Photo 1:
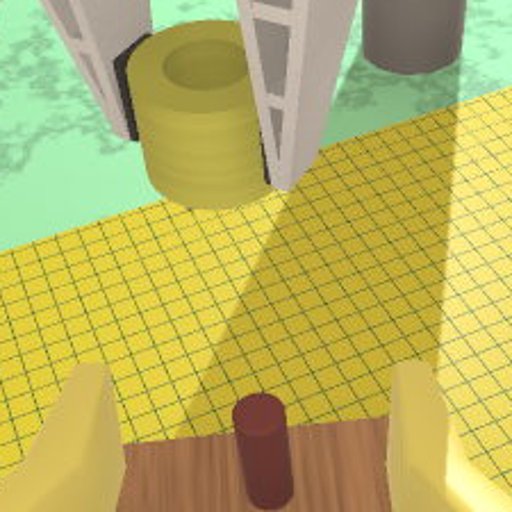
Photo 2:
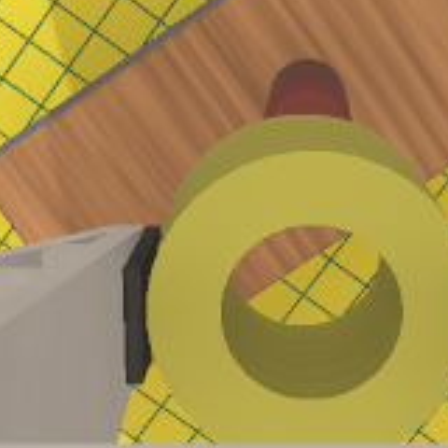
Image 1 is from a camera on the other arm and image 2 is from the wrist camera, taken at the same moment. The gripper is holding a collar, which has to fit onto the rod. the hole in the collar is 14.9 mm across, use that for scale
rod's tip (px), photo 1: (258, 411)
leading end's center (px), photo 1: (218, 162)
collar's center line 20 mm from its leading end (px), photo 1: (207, 66)
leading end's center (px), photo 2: (303, 251)
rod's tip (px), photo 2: (307, 129)
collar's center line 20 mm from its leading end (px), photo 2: (311, 311)
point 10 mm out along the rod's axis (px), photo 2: (307, 139)
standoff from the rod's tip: 78.5 mm
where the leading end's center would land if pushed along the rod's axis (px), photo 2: (305, 128)
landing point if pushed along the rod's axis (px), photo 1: (257, 410)
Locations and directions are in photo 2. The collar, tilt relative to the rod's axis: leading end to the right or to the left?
left
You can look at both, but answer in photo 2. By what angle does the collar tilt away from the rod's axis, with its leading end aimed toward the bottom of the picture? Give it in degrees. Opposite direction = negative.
0
